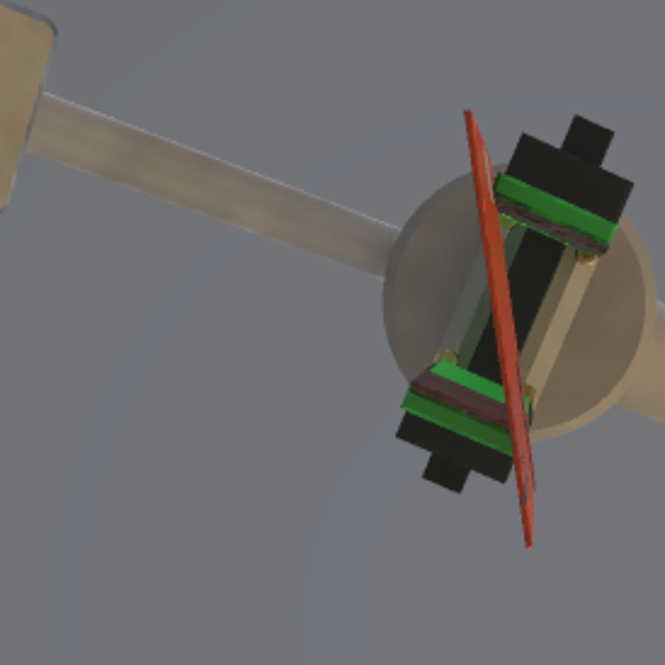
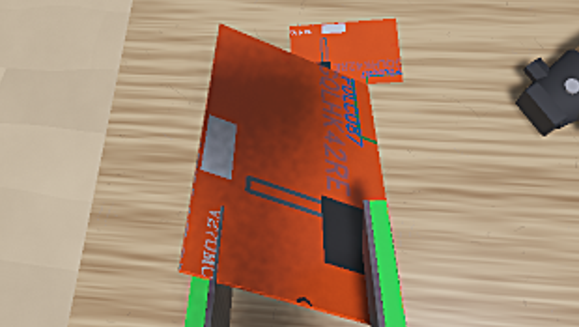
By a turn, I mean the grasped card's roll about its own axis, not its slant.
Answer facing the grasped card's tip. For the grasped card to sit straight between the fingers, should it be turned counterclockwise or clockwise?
clockwise
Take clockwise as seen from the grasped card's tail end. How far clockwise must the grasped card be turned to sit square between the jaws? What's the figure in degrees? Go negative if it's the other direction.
-31
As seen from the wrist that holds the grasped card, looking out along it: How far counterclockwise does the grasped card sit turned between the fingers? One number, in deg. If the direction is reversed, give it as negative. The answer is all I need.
-31
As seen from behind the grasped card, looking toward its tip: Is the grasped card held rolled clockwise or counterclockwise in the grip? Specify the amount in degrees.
clockwise, 31°
